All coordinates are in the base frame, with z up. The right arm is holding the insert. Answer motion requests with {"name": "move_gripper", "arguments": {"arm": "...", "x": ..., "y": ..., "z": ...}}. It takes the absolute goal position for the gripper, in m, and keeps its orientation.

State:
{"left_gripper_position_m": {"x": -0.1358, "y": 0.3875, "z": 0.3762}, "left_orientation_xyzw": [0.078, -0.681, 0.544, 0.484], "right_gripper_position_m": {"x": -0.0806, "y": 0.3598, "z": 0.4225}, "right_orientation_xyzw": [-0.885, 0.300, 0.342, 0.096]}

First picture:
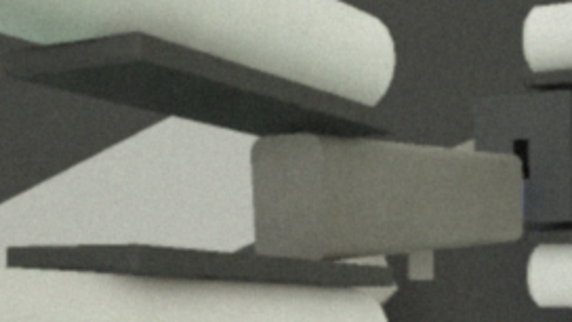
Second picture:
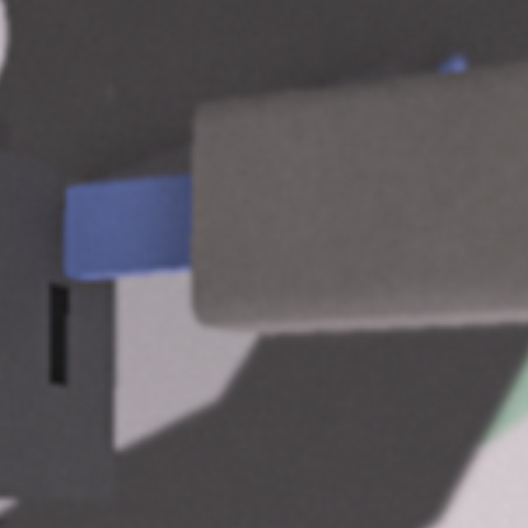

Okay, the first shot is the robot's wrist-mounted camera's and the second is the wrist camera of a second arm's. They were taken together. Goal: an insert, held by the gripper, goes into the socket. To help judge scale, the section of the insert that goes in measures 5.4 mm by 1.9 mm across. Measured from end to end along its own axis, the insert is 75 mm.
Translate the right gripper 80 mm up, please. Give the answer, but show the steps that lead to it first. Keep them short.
Now at {"x": -0.0806, "y": 0.3598, "z": 0.4225}
Move by {"x": 0.0000, "y": 0.0000, "z": 0.0800}
x: -0.0806 + 0.0000 = -0.0806
y: 0.3598 + 0.0000 = 0.3598
z: 0.4225 + 0.0800 = 0.5025
=> {"name": "move_gripper", "arguments": {"arm": "right", "x": -0.0806, "y": 0.3598, "z": 0.5025}}
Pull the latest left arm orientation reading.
[0.078, -0.681, 0.544, 0.484]
